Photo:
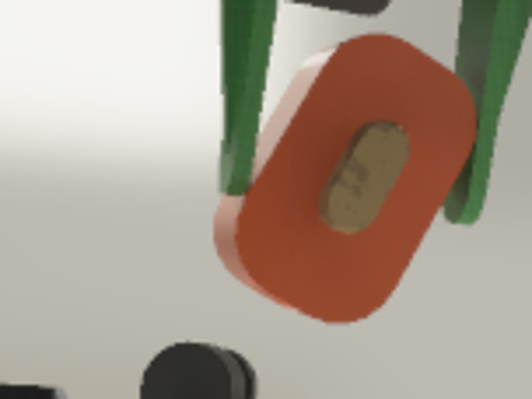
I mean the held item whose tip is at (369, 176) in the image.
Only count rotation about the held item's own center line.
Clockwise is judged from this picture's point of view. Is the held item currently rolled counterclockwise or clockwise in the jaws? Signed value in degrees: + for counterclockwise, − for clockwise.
-23
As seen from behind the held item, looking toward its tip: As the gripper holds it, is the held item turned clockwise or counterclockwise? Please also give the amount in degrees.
Counterclockwise, 23 degrees
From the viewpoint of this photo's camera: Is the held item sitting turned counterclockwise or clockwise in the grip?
Clockwise
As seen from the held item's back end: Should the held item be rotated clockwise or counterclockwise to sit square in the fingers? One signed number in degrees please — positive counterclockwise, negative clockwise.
-23
